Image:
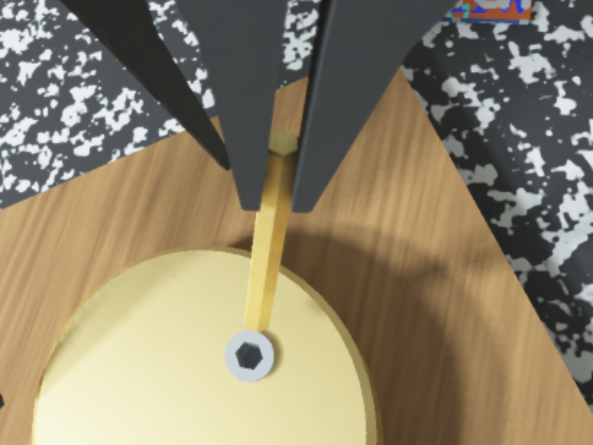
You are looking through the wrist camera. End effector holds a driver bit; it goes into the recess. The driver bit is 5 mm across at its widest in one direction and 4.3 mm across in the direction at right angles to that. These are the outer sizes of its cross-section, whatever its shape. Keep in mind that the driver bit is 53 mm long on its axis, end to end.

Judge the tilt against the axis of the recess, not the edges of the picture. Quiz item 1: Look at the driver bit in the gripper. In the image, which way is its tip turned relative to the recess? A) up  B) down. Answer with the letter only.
B
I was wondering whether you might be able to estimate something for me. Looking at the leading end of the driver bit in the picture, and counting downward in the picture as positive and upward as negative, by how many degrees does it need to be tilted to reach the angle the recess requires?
-13°
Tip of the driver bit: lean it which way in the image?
Right
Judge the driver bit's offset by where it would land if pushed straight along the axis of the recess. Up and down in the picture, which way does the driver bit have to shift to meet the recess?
Down
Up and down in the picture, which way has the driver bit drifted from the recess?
Up
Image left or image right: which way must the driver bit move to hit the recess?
Image left
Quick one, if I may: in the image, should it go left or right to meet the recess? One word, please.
left
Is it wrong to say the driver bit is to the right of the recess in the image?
No
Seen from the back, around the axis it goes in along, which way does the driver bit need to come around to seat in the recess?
Counterclockwise
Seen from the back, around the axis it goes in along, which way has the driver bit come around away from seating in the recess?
Clockwise
